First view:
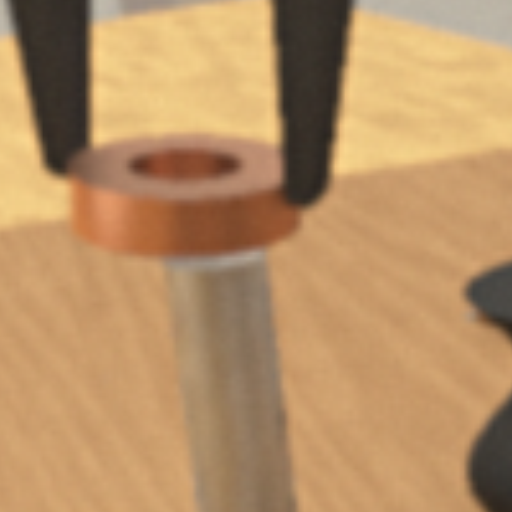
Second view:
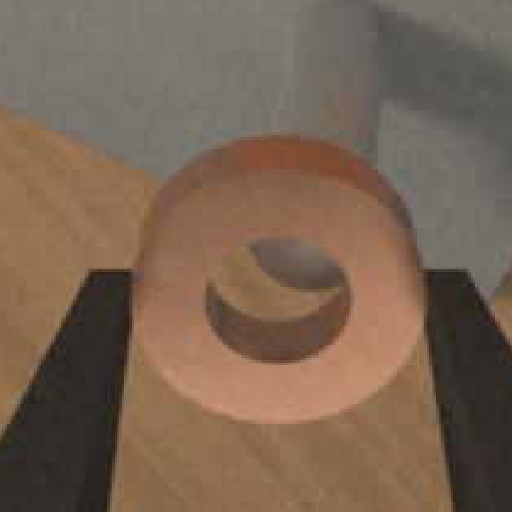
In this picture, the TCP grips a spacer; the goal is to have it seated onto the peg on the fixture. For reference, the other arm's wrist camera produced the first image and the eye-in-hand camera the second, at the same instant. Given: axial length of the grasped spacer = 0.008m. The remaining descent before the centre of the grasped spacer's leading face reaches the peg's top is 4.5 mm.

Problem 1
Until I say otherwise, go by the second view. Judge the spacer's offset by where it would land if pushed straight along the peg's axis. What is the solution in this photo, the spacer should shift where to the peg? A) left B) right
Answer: B

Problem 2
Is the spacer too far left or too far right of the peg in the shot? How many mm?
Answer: Left, 2.9 mm

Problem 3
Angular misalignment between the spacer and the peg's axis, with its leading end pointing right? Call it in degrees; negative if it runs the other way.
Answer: -6.5

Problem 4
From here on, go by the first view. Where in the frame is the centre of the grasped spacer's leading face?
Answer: (187, 223)

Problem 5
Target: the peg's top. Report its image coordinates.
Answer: (214, 254)

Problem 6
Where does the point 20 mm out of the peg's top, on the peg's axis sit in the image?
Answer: (194, 106)

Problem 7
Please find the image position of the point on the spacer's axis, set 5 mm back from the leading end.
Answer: (185, 186)

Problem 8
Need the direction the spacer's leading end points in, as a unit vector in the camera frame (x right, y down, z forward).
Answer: [-0.03, 0.91, 0.40]

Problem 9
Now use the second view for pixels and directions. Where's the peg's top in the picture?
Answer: (308, 237)

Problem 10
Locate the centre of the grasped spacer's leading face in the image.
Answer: (277, 261)

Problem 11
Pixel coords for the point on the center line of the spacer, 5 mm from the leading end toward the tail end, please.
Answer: (277, 286)

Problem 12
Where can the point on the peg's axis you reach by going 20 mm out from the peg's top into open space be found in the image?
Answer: (291, 338)

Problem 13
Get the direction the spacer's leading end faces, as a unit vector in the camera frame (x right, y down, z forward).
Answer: [0.00, -0.41, 0.91]

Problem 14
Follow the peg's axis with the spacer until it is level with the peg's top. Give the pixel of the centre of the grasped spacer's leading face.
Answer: (281, 241)

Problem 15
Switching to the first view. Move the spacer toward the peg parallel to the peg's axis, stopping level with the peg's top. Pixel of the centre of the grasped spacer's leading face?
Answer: (191, 255)

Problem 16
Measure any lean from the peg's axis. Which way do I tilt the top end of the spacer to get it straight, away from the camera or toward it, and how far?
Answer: Away from the camera, 3.5 degrees
